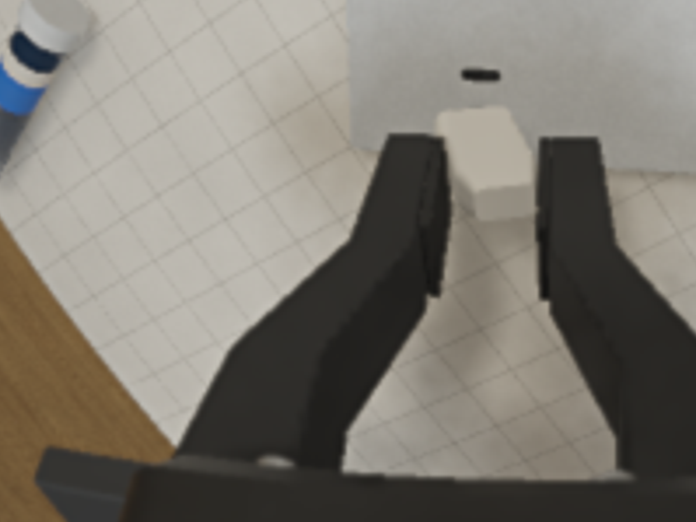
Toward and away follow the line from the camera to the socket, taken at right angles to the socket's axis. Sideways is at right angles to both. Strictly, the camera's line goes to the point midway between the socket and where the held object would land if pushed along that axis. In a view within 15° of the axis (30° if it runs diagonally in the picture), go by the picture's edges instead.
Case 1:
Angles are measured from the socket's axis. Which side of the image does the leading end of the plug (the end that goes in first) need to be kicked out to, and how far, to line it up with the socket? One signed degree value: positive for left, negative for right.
-18.9°
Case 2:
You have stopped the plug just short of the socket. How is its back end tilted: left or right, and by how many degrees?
Right, 18.9°
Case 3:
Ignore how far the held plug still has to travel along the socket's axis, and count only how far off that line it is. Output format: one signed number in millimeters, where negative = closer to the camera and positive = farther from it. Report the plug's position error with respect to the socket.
2
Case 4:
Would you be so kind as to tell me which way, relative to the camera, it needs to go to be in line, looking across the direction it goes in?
Toward the camera
